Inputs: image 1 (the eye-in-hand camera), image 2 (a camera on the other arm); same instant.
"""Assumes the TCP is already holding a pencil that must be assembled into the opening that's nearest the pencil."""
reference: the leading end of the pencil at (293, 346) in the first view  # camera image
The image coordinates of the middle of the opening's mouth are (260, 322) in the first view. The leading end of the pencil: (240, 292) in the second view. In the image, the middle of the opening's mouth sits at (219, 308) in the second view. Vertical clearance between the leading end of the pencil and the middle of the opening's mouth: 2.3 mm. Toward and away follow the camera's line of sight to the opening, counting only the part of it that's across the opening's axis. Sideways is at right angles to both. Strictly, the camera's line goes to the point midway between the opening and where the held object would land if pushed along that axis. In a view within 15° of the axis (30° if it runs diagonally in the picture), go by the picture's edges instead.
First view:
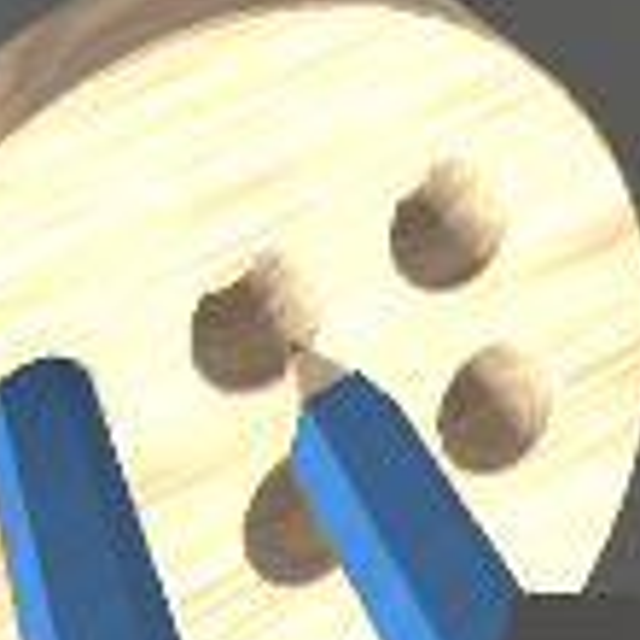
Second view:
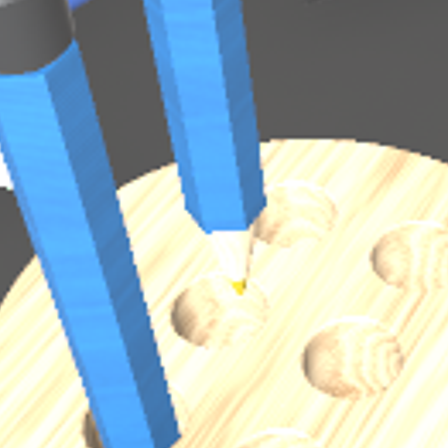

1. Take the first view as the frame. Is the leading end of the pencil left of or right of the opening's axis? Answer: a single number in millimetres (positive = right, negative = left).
1.4
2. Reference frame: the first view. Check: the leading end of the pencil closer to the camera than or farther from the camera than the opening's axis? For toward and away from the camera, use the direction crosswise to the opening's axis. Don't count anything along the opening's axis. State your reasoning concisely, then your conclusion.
The first view: leading end at (293, 346), opening at (260, 322)
The second view: leading end at (240, 292), opening at (219, 308)
Let g be the gap along the axis, d the offset away from the first view's camera, and s the offset to the right in the first view
s ≈ 1.4 mm
In the first view it looks 3.7 mm out along the axis: 0.48 g + 0.88 d - 0.01 s = 3.7
In the second view it looks 1.5 mm out along the axis: 0.67 g - 0.33 d + 0.66 s = 1.5
Solving: g = 2.3 mm, d = 3.0 mm
So: farther
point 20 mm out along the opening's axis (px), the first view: (317, 421)
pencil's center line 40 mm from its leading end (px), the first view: (433, 584)
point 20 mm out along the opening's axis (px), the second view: (198, 204)
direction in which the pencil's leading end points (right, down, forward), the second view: [0.03, 0.67, 0.74]
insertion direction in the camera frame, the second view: [0.03, 0.67, 0.74]
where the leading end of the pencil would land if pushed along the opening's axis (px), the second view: (242, 304)
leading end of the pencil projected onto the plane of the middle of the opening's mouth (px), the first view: (287, 336)
